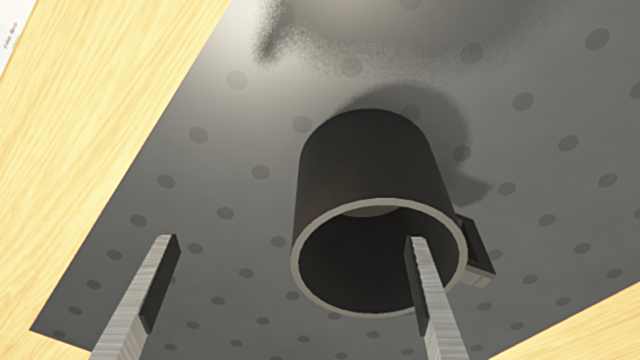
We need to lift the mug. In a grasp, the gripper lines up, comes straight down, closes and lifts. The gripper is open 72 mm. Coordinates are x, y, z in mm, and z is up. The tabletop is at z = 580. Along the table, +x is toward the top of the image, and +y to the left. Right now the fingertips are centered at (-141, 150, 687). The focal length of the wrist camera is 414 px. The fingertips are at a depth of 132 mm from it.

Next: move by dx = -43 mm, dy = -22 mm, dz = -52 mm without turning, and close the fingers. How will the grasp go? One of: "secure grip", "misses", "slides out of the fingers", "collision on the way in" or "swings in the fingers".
secure grip

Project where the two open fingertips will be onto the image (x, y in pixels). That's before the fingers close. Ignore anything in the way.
(273, 228) and (423, 229)

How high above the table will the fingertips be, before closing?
55 mm

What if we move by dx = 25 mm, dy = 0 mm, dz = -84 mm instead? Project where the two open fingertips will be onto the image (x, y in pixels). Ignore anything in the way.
(220, 65) and (382, 66)

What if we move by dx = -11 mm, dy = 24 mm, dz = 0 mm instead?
(115, 265) and (329, 267)

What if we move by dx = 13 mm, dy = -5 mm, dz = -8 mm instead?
(194, 196) and (423, 197)

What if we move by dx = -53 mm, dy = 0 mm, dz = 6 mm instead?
(202, 350) and (390, 352)

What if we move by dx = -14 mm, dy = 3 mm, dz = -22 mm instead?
(195, 226) and (383, 228)

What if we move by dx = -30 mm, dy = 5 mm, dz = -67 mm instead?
(219, 187) and (366, 187)

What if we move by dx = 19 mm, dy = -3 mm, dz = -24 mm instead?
(196, 152) and (409, 153)
